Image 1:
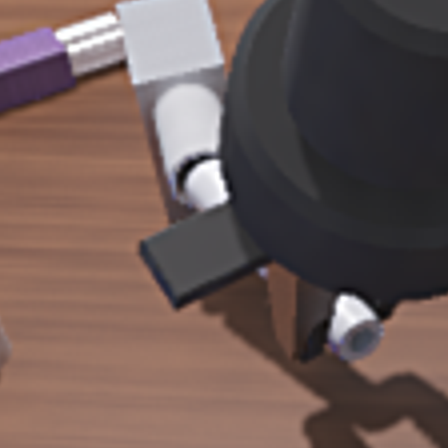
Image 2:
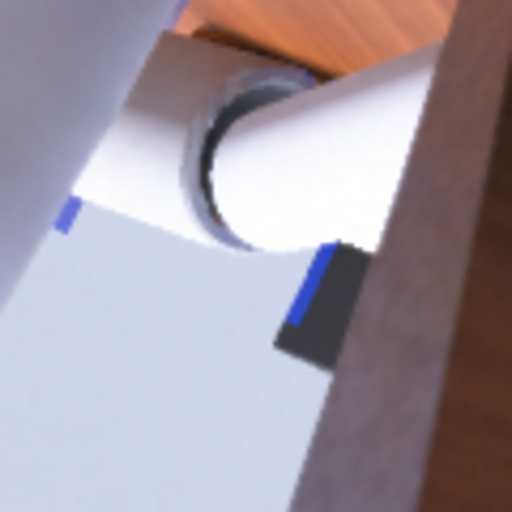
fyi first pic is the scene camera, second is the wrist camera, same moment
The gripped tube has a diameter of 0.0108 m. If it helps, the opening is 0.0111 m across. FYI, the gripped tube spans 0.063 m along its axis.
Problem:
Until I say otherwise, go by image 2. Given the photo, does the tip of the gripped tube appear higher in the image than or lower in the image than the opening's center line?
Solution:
lower

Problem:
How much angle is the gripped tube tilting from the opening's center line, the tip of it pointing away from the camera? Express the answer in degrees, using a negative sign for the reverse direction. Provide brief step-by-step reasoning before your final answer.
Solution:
Tip at [281, 177]
10 mm back along its center line: [341, 159]
If it were straight, that would be at [368, 206]
The difference has a component of 33.7 px towards the camera
At about 10.69 px/mm, that's 33.7 / 10.69 = 3.2 mm
Its rear end leans asin(3.2 / 10) = 19° that way, so its tip points away from the camera
Final answer: 19

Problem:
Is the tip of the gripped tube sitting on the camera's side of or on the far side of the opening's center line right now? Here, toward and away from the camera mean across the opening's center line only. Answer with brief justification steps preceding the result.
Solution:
Image 2: tip at [281, 177], opening at [266, 159]
Image 1: tip at [208, 181], opening at [204, 179]
Let g be the gap along the axis, d the offset away from image 2's camera, and s the offset downward in image 2
s ≈ 0.9 mm
In image 2 it looks 1.5 mm out along the axis: 0.63 g + 0.77 d = 1.5
In image 1 it looks 0.7 mm across the axis (right is positive): -0.99 d - 0.15 s = 0.7
Solving: g = 3.4 mm, d = -0.8 mm
Final answer: camera's side

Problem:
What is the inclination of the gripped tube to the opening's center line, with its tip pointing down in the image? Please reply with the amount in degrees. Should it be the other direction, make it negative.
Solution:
14
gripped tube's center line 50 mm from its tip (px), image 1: [329, 306]
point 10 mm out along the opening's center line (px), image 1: [209, 201]
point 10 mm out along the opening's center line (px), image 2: [351, 186]
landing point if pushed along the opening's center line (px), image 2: [254, 168]
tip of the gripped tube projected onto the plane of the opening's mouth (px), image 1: [206, 174]

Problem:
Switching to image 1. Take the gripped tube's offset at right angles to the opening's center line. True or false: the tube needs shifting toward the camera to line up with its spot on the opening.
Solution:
False

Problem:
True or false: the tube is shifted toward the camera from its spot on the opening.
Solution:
True
